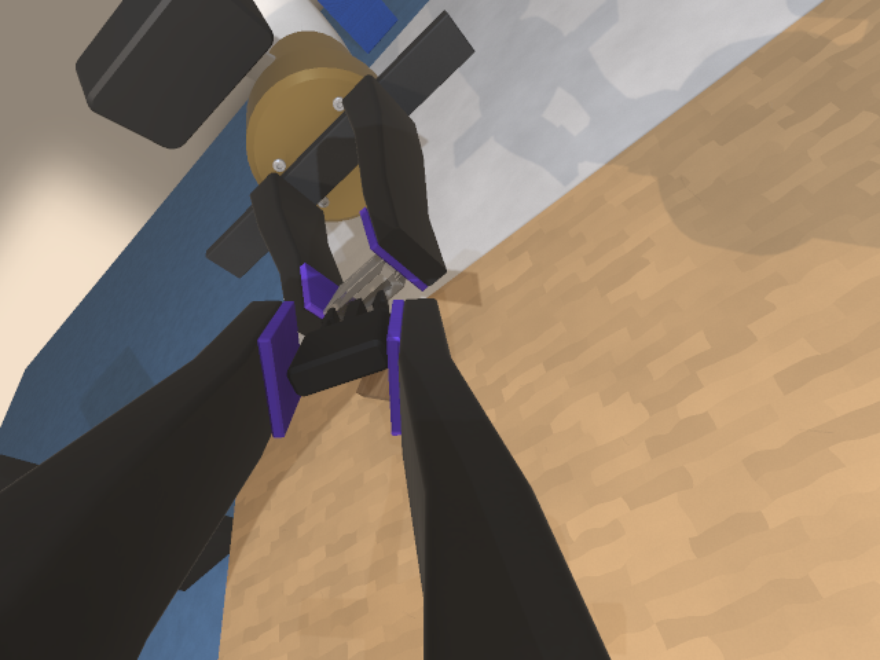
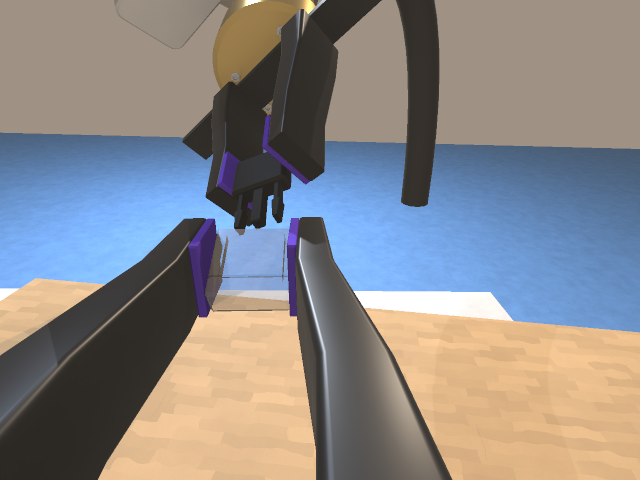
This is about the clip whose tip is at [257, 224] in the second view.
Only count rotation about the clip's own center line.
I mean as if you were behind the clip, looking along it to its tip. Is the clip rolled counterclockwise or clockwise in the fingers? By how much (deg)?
19° counterclockwise
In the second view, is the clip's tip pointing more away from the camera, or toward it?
toward
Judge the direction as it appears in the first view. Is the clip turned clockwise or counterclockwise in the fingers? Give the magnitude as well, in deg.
19° counterclockwise
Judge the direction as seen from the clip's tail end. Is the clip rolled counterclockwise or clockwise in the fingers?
counterclockwise
